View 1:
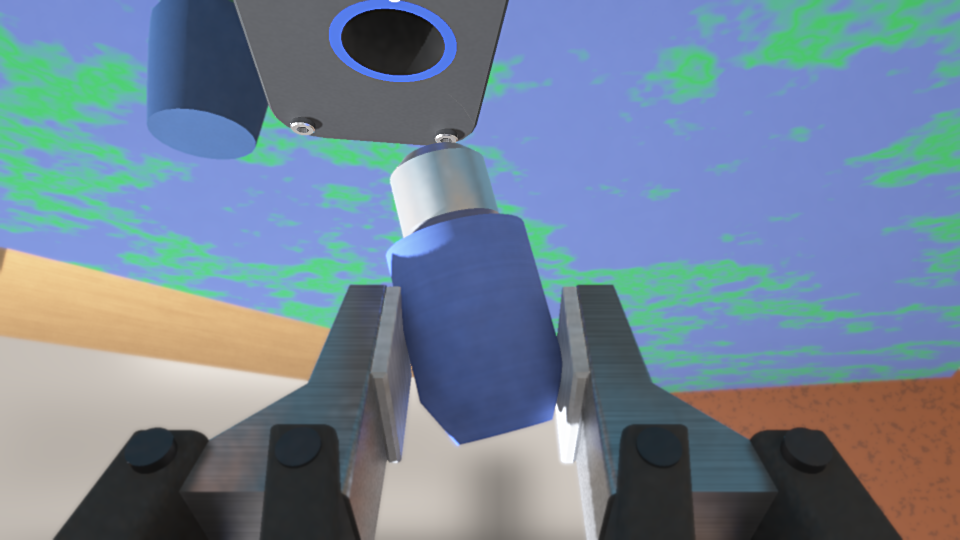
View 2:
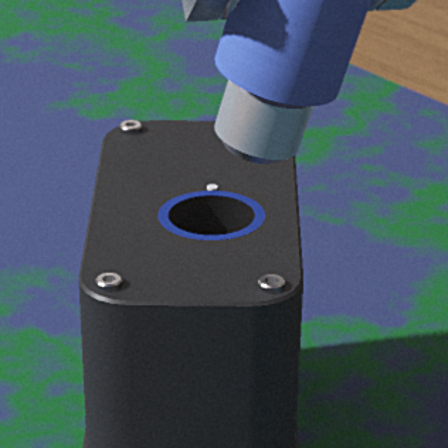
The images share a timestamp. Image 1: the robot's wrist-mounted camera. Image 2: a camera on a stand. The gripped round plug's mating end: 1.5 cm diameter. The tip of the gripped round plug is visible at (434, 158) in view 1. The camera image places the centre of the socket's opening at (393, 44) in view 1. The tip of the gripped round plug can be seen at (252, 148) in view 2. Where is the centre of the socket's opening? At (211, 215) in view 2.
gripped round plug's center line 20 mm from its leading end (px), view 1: (465, 279)
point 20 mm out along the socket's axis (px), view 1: (387, 162)
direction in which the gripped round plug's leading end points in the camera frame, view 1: [-0.25, -0.94, 0.23]
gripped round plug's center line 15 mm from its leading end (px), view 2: (278, 69)
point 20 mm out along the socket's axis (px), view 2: (212, 111)
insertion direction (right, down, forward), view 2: [0.03, 0.82, 0.57]
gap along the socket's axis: 16 mm
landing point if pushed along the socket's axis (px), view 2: (250, 230)
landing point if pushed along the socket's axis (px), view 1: (436, 71)
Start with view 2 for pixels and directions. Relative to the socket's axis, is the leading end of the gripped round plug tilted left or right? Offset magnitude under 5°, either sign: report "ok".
left
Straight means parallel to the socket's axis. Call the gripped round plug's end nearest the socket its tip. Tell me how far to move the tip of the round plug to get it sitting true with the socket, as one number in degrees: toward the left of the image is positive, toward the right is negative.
-15°
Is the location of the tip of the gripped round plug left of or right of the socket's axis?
right
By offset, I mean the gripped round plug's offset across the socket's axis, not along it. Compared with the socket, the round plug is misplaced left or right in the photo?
Right
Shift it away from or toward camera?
Away
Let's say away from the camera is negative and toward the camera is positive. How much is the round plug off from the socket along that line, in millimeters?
+6 mm
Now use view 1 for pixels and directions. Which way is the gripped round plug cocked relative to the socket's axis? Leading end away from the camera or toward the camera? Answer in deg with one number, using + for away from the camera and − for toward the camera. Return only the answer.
-2
